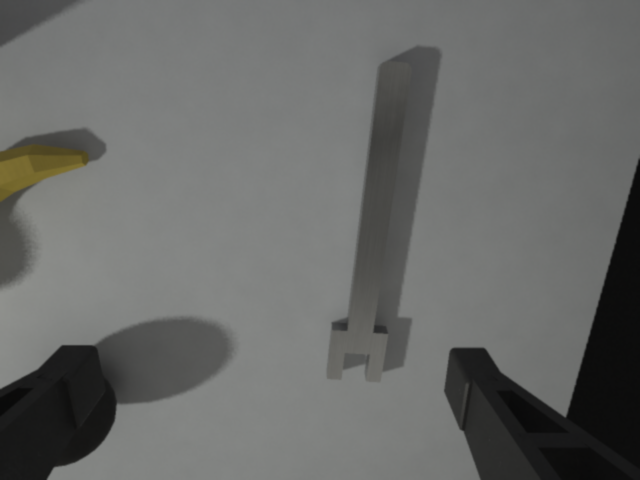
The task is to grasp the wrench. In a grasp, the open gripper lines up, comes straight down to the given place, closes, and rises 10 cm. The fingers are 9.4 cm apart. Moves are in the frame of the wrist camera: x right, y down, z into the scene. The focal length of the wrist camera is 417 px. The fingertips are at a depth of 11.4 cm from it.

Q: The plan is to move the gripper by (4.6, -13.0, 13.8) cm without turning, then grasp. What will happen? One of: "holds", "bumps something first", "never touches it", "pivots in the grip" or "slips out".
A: pivots in the grip

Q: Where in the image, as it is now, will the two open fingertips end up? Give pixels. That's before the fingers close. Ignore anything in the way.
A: (298, 83) and (453, 84)

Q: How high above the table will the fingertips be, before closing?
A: 0.7 cm

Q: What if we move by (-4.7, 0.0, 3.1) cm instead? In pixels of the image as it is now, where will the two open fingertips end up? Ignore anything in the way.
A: (12, 341) and (283, 342)

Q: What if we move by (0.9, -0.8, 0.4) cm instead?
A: (139, 335) and (472, 337)
